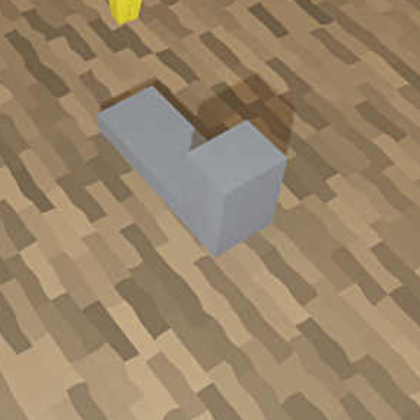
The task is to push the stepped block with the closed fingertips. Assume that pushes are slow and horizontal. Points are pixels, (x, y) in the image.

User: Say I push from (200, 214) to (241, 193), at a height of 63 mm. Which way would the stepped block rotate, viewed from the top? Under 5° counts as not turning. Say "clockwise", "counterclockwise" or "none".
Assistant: counterclockwise

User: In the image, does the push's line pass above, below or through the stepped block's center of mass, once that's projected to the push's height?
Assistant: Below it

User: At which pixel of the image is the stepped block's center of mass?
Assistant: (204, 173)

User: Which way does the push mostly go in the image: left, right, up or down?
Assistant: right
